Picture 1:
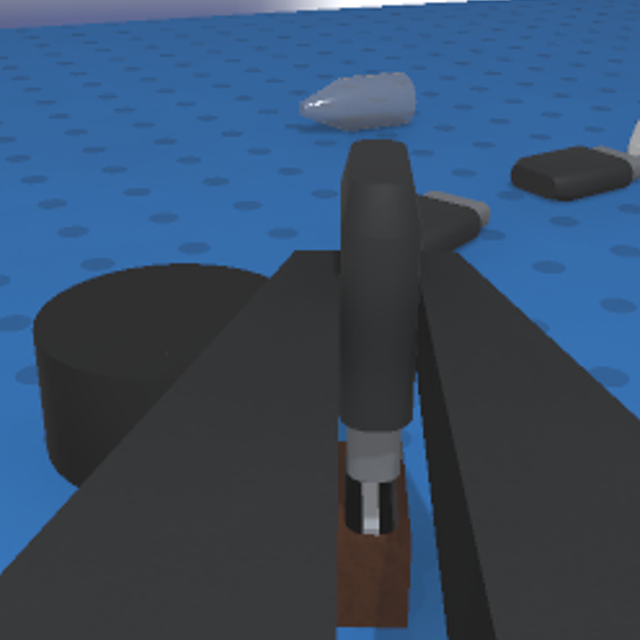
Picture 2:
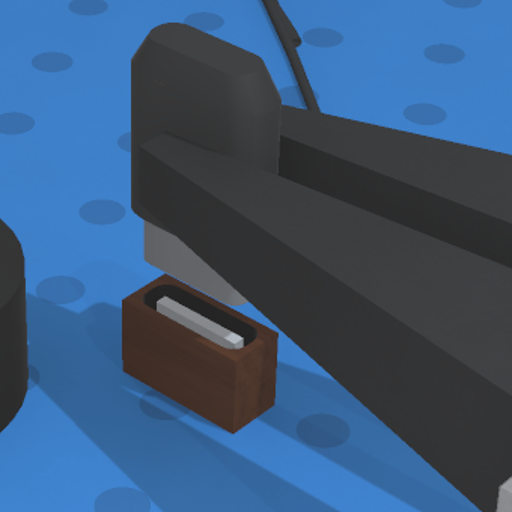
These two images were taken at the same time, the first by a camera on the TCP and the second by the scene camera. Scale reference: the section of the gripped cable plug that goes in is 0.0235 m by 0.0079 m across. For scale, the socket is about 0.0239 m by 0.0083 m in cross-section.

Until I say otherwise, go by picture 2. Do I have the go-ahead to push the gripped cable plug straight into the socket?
Yes. It's lined up and straight, so push it straight in.
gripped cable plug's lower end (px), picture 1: (371, 439)
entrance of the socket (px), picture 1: (370, 487)
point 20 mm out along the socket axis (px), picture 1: (373, 378)
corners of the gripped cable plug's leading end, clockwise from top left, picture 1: (346, 401), (393, 401), (401, 483), (346, 483)
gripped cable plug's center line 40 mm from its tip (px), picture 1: (379, 197)
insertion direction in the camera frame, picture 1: [-0.02, 0.92, 0.39]
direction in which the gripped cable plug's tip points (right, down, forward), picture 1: [-0.02, 0.92, 0.39]
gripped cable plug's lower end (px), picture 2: (200, 274)
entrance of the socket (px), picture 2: (199, 316)
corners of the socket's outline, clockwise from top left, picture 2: (135, 299), (166, 280), (265, 333), (234, 353)
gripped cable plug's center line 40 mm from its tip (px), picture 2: (205, 77)
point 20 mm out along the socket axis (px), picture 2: (201, 222)
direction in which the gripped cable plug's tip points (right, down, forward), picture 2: [-0.01, 0.83, 0.56]
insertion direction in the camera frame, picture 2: [-0.01, 0.83, 0.56]
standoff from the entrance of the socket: 9 mm
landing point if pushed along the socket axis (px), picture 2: (199, 316)
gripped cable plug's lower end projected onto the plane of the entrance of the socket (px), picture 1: (370, 487)
